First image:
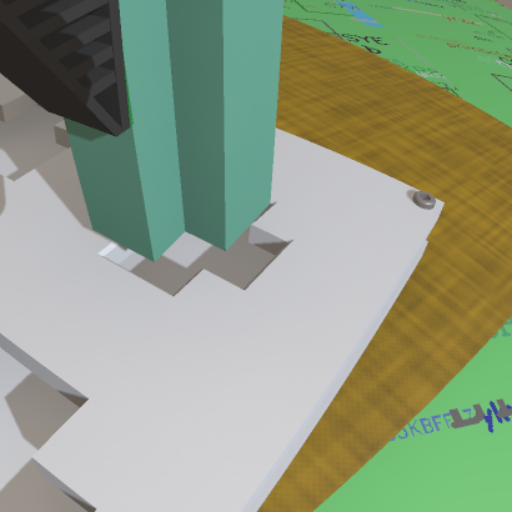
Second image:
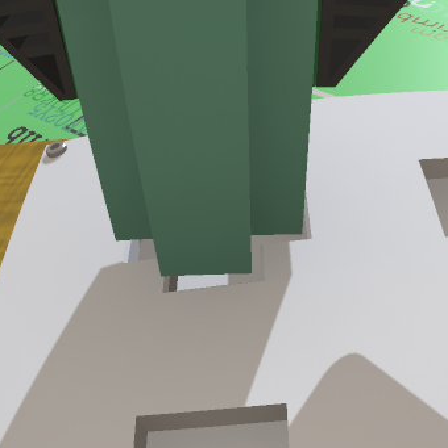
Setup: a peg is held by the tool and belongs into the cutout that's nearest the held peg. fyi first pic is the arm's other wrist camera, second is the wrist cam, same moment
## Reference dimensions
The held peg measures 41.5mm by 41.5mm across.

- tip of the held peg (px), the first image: (177, 193)
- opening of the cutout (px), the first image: (193, 224)
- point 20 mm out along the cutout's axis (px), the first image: (196, 157)
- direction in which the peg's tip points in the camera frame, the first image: [0.00, 0.53, 0.85]
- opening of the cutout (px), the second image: (215, 217)
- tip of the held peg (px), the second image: (209, 207)
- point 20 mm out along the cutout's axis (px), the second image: (197, 153)
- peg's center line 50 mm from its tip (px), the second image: (192, 5)
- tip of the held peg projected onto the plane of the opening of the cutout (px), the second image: (215, 230)
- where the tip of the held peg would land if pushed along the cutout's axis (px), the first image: (177, 217)
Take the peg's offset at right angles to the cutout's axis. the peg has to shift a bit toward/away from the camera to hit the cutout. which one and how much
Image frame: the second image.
away, 4.9 mm
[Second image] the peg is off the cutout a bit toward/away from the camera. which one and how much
toward, 4.9 mm
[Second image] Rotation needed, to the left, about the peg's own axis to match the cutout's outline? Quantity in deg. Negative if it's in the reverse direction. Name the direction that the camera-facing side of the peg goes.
0
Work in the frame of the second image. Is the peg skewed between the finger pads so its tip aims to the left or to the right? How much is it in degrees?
0°
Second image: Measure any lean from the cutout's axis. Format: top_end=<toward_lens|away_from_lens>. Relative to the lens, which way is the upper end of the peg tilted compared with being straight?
top_end=toward_lens
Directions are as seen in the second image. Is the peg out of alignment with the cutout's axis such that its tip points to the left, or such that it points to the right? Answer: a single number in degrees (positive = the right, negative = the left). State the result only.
-8
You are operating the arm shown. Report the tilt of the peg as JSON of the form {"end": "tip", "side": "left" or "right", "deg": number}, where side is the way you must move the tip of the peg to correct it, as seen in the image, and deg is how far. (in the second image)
{"end": "tip", "side": "right", "deg": 8}
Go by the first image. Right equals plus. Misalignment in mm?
-4.1 mm
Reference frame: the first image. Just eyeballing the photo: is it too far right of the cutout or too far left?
It's too far left.
